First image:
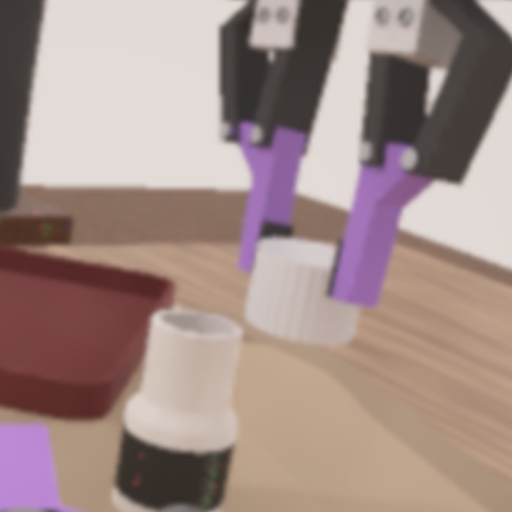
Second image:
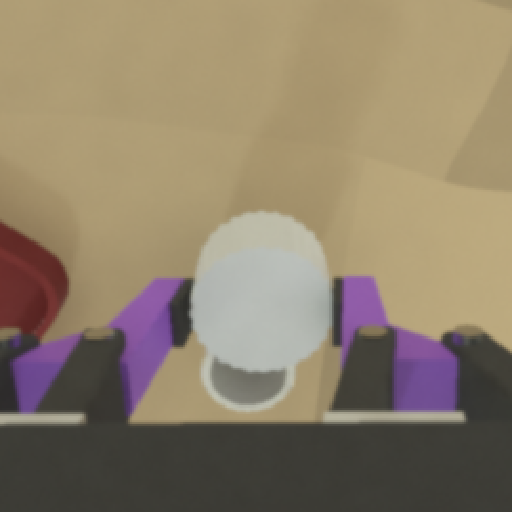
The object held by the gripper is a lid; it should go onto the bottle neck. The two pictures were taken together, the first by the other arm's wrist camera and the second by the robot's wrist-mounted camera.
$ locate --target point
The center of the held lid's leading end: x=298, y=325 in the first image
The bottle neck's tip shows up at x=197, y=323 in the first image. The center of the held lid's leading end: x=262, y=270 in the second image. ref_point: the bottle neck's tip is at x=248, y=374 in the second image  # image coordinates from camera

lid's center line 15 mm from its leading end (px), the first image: x=310, y=269
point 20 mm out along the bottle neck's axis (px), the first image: x=210, y=244
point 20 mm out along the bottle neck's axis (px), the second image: x=245, y=427
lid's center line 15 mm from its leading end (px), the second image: x=263, y=301
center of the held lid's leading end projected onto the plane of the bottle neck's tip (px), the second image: x=263, y=269
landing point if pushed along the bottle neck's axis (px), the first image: x=298, y=327

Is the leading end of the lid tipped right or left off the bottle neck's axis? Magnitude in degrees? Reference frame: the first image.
left, 1 deg

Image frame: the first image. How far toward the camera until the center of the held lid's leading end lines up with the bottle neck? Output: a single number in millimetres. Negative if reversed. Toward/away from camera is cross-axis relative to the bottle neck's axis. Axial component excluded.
12.9

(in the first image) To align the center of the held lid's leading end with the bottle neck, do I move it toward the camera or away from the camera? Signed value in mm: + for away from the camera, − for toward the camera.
-12.9

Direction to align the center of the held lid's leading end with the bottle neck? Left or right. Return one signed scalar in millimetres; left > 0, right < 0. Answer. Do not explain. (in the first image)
25.1

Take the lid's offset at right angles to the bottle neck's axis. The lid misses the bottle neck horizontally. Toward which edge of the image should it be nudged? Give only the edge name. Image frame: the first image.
left

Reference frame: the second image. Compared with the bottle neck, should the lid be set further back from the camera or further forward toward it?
Further back

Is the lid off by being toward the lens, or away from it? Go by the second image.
Toward the lens, 28.1 mm.
